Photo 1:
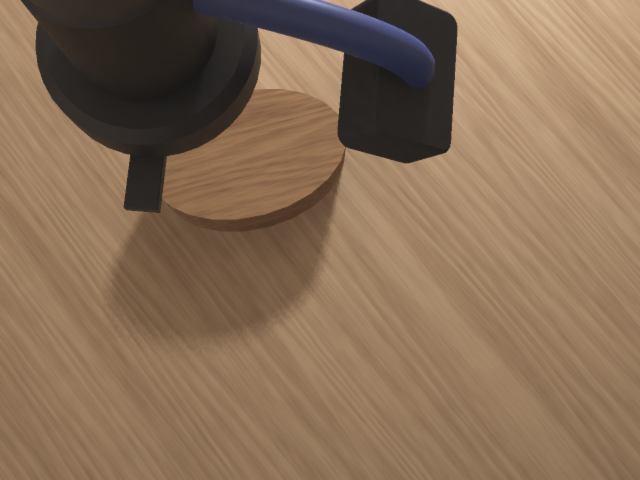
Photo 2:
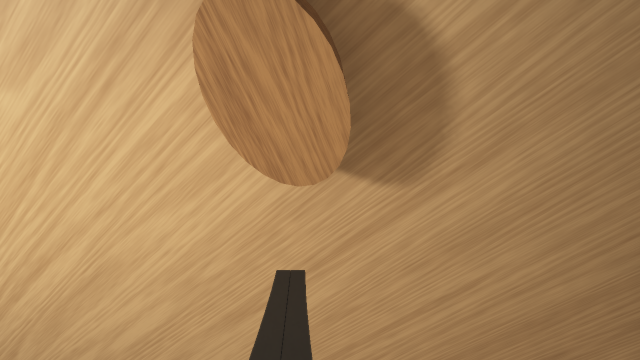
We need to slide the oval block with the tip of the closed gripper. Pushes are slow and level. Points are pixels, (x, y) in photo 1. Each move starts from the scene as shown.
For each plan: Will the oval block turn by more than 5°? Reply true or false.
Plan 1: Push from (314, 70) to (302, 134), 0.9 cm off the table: true
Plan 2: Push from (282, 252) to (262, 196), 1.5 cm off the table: false
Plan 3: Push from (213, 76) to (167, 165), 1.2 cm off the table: true
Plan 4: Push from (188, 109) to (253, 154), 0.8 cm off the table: true
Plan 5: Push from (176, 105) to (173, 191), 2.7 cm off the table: true
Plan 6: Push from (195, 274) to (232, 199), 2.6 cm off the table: false
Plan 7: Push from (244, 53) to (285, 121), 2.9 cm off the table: true
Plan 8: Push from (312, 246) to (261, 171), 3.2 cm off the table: false
